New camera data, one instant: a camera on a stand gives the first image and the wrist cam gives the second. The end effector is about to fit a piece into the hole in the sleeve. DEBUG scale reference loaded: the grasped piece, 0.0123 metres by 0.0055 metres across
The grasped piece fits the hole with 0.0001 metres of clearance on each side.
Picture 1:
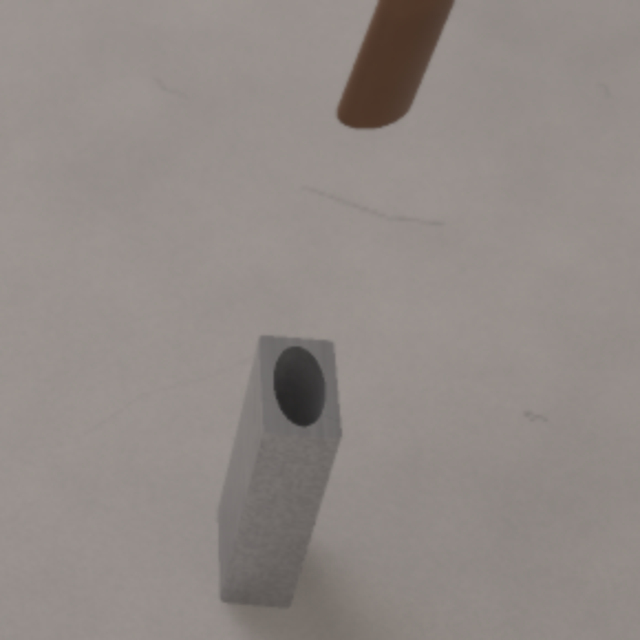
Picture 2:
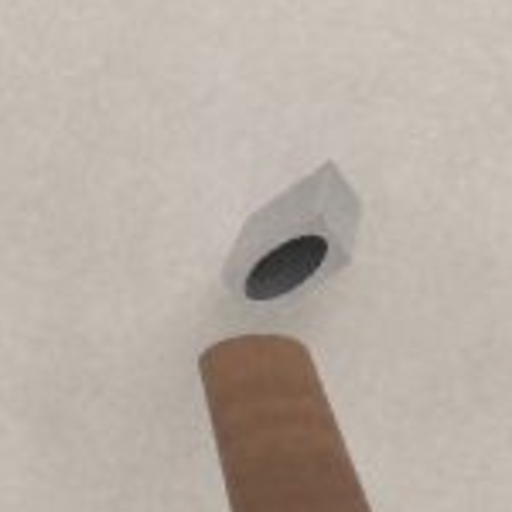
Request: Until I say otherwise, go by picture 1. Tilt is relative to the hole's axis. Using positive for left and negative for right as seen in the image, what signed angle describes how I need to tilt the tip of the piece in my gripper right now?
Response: -6°
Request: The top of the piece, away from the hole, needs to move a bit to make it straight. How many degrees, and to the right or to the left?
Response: 6° to the left
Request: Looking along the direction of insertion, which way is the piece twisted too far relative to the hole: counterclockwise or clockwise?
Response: clockwise
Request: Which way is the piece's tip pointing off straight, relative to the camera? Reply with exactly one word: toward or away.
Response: toward
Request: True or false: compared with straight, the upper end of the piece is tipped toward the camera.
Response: False
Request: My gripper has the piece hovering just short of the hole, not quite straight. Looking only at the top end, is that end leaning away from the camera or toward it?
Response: Away from the camera.
